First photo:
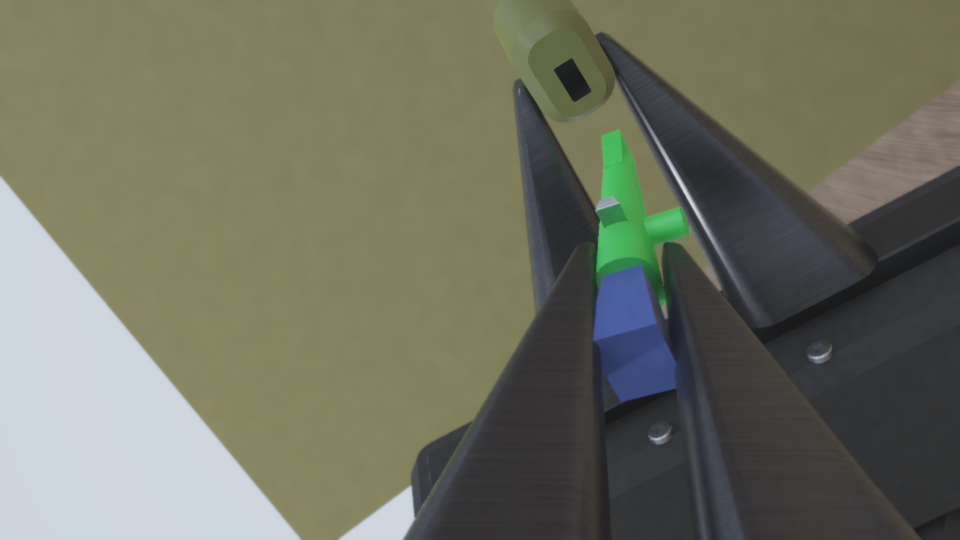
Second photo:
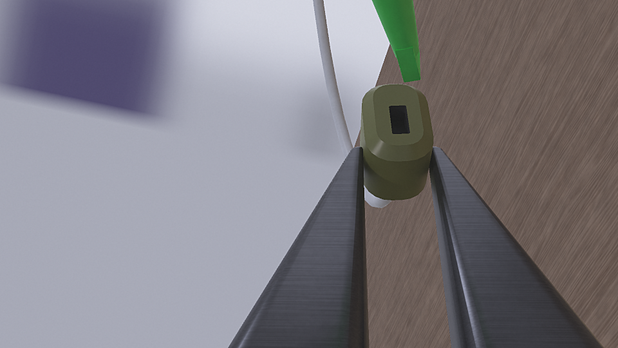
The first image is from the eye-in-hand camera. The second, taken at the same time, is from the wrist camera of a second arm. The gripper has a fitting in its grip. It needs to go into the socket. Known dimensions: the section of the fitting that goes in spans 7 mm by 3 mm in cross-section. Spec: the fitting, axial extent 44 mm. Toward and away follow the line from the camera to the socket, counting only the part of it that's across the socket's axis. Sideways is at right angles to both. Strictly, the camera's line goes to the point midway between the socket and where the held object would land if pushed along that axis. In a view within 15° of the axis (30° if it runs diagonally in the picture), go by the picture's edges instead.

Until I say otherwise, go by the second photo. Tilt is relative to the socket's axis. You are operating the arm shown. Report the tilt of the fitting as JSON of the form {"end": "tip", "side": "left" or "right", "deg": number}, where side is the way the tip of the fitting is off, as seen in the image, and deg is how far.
{"end": "tip", "side": "right", "deg": 16}

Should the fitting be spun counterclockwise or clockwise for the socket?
Counterclockwise

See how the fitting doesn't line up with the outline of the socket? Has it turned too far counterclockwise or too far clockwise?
clockwise

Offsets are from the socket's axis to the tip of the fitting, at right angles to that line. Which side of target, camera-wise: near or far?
Near.

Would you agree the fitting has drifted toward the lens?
Yes

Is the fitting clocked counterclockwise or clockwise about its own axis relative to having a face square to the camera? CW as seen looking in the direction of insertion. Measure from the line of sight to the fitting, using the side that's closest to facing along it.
clockwise

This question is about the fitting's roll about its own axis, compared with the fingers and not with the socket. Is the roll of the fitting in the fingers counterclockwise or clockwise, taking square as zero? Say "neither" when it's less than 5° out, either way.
counterclockwise

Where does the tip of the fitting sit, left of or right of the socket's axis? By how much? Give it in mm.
1.2 mm right

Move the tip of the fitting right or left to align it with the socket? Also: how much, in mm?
1.2 mm left
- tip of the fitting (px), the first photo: (618, 148)
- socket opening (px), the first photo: (572, 80)
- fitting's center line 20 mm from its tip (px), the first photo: (626, 235)
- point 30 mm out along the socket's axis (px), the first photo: (629, 173)
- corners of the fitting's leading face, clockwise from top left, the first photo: (601, 134), (620, 128), (635, 162), (617, 167)
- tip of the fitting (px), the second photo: (412, 67)
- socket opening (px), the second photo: (399, 119)
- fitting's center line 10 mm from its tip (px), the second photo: (400, 25)
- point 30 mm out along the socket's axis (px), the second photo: (413, 1)
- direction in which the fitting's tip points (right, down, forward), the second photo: [0.30, 0.57, 0.76]
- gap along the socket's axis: 18.2 mm
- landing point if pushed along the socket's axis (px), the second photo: (403, 133)
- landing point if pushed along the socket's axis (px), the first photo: (585, 95)

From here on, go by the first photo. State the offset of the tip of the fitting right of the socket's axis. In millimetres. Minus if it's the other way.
0.5
